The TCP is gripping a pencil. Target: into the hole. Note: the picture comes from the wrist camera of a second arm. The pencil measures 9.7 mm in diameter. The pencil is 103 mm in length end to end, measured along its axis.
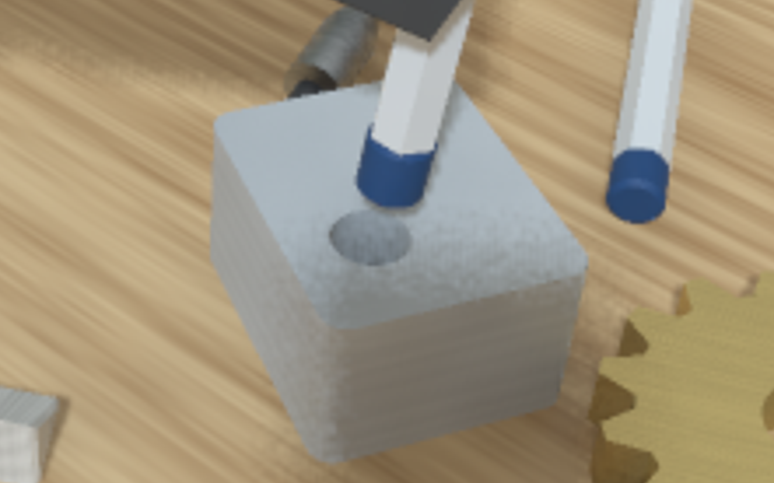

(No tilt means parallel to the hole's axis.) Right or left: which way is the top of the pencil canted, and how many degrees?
Right, 6 degrees

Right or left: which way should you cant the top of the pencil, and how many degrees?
Left, 6 degrees

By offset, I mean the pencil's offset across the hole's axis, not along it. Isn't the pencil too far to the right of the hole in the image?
Yes

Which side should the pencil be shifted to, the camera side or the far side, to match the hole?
The camera side, 1.4 mm.
